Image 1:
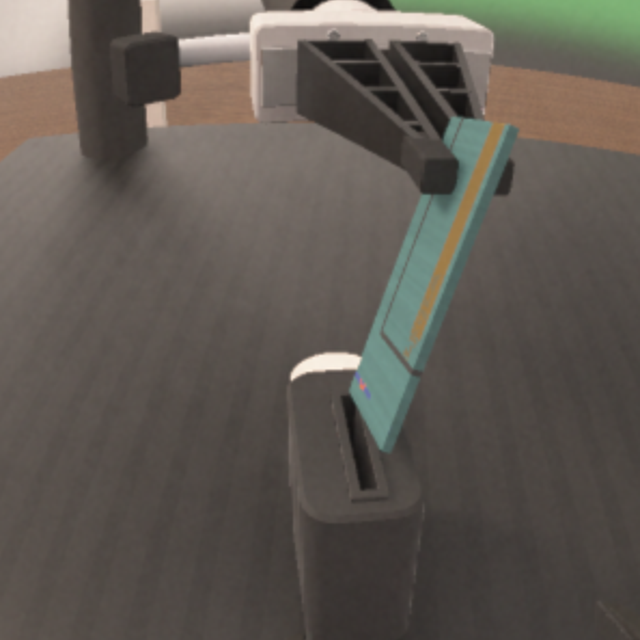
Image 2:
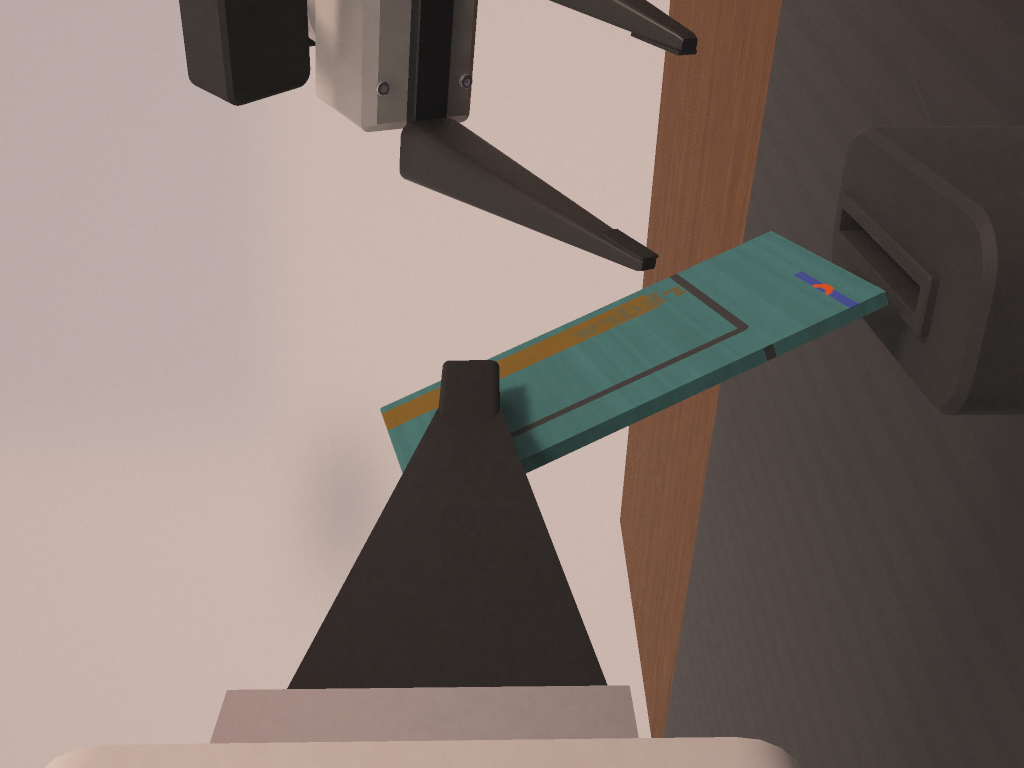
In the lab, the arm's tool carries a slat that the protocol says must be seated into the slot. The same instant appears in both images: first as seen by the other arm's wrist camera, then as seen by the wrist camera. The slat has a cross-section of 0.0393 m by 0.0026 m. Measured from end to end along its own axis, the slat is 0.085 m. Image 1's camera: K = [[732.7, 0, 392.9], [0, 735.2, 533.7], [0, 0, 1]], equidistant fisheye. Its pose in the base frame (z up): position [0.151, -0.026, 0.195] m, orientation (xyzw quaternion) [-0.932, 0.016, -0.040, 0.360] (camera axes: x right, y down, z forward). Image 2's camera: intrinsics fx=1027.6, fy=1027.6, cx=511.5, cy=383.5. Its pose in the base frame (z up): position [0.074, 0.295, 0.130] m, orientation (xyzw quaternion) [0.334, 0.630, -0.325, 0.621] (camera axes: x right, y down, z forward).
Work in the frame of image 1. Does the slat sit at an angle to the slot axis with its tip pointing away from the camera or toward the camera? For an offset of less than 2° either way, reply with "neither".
toward
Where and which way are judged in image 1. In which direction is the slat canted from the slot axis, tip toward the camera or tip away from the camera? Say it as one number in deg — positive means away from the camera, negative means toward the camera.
-18
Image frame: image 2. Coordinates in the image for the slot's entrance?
(874, 256)
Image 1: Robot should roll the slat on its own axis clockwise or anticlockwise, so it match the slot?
clockwise
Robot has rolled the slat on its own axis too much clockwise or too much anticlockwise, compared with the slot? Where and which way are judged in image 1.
anticlockwise
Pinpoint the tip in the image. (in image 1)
(368, 420)
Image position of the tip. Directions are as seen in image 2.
(825, 264)
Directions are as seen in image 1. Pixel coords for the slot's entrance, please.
(358, 438)
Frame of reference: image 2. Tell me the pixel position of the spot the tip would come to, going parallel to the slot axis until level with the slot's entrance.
(868, 263)
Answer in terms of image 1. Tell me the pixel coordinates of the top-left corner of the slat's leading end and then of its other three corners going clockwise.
(349, 391), (357, 393), (390, 453), (381, 451)
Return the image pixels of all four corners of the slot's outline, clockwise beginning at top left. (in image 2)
(841, 207), (919, 287), (914, 314), (837, 230)
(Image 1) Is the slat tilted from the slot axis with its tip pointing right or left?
left
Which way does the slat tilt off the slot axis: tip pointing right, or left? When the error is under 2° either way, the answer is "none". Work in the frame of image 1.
left
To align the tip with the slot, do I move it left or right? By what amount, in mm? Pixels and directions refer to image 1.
3 mm left
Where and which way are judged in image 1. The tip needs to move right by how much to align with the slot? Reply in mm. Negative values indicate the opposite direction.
-3
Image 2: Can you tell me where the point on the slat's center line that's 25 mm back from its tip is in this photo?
(703, 320)
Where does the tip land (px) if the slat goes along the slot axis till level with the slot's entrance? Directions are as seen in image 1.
(366, 442)
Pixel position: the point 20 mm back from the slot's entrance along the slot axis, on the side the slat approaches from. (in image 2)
(763, 256)
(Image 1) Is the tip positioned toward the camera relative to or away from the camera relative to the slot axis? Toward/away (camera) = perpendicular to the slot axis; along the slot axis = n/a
toward
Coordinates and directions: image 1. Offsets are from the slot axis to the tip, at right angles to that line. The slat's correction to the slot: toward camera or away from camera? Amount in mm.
Away from camera, 2 mm.
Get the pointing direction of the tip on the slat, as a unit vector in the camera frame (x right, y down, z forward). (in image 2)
[0.91, -0.41, 0.08]
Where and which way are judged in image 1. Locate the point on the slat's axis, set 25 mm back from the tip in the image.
(399, 336)
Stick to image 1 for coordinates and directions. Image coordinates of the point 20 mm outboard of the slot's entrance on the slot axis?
(360, 380)
